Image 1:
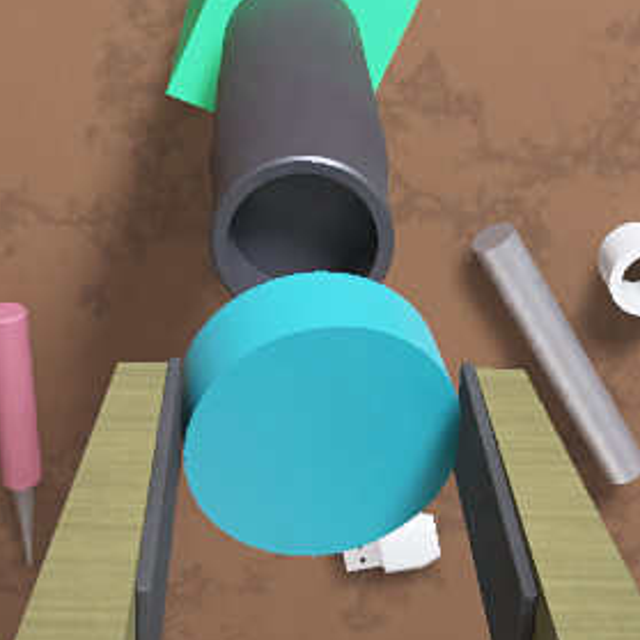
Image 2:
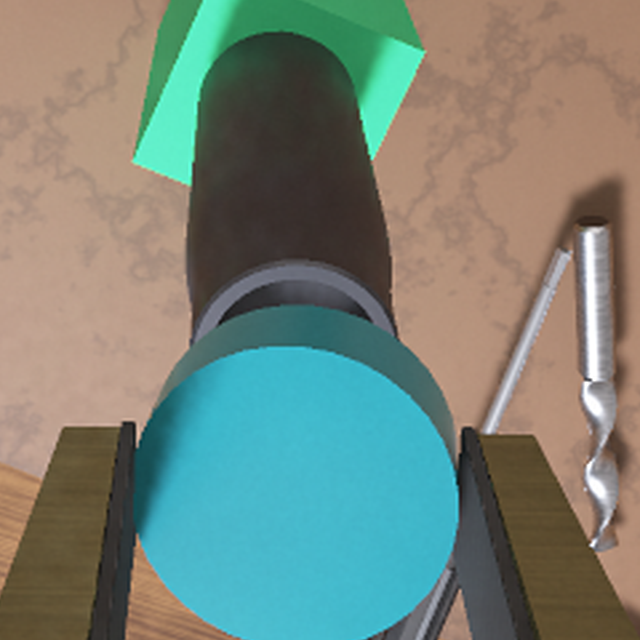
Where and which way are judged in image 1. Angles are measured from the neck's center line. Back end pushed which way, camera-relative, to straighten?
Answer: Toward the camera.

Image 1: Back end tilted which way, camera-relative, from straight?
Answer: Away from the camera.

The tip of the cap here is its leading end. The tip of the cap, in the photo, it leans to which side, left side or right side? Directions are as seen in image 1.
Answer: left

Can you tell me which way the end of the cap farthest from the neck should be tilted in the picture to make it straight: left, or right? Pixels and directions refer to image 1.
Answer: Left

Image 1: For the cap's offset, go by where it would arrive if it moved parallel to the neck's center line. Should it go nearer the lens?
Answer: Yes

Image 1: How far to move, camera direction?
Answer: 4.9 mm toward the camera.
